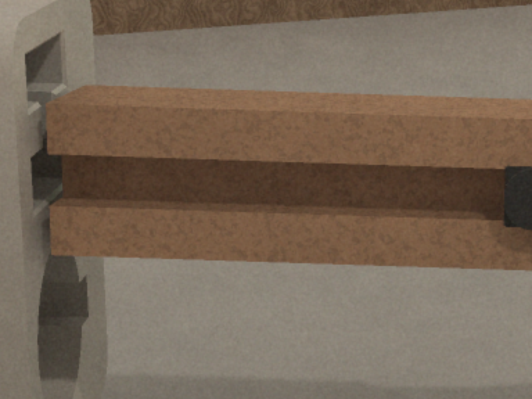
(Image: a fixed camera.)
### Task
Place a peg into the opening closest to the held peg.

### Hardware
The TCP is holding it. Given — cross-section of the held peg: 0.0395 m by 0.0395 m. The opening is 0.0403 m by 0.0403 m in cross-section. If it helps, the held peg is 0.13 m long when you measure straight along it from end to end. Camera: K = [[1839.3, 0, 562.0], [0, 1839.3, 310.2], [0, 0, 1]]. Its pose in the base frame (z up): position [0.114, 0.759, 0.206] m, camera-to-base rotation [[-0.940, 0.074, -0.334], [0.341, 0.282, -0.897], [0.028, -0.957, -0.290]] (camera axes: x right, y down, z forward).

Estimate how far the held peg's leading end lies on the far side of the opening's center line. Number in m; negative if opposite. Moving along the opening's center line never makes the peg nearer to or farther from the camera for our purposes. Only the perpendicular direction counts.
+0.0047
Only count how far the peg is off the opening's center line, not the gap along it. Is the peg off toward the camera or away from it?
away
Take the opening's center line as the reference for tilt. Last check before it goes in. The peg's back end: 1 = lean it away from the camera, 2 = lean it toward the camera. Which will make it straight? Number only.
1
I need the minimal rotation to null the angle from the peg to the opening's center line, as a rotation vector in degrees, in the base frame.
[0, 0, 2]
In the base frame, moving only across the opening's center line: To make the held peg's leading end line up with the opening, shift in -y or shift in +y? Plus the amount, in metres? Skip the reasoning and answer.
+y, 0.0020 m
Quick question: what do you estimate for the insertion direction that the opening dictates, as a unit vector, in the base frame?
[0.95, -0.32, 0.00]
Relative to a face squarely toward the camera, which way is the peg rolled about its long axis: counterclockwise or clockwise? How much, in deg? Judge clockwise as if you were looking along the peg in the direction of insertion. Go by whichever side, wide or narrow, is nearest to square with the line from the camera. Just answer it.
counterclockwise, 9.9 deg
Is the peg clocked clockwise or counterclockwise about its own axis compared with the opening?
clockwise
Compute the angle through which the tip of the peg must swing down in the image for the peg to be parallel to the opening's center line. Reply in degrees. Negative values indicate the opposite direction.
+0.6
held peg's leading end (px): x=68, y=167
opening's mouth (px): x=49, y=120
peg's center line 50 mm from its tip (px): x=255, y=173
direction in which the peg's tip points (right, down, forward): [-1.00, -0.03, 0.00]
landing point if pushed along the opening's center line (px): x=54, y=167
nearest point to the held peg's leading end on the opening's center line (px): x=64, y=120
